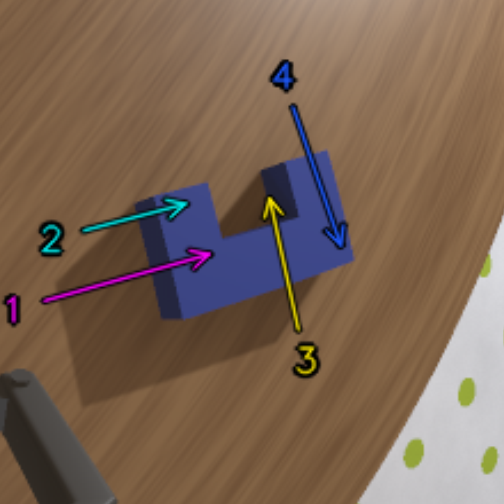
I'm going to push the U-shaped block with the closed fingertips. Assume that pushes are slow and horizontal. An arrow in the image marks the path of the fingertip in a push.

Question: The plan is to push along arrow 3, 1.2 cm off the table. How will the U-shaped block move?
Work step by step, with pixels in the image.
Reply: The push goes from (298, 330) to (269, 198).
In the image, it goes mostly up.
The center of mass is at (251, 240).
The push's line passes right of the center of mass.
Pushing up, right of the center of mass, turns it counterclockwise.
Answer: It slides, and turns counterclockwise by about 25° (seen from above).
